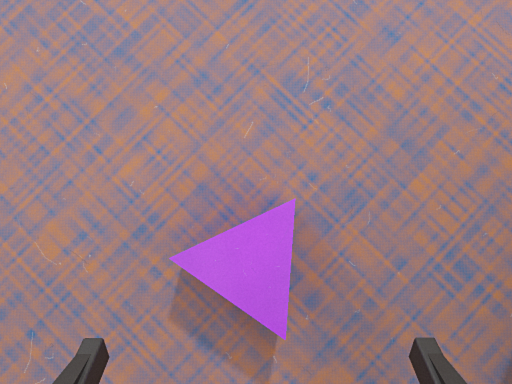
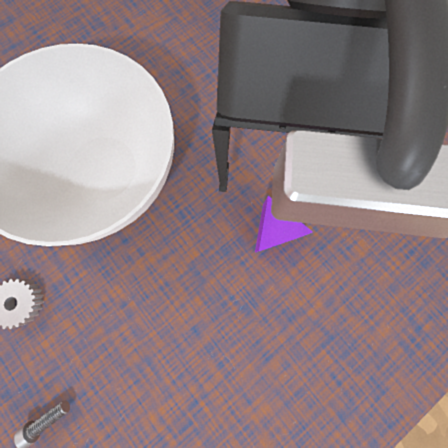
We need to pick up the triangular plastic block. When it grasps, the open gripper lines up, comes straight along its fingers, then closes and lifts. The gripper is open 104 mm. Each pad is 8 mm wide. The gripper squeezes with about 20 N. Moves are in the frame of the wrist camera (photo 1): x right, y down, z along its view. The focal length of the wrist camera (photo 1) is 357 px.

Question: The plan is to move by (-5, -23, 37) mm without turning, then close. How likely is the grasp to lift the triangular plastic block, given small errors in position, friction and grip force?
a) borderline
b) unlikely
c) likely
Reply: a

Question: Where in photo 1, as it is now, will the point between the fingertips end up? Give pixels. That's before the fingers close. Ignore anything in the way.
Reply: (247, 258)

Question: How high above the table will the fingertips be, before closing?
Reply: 14 mm
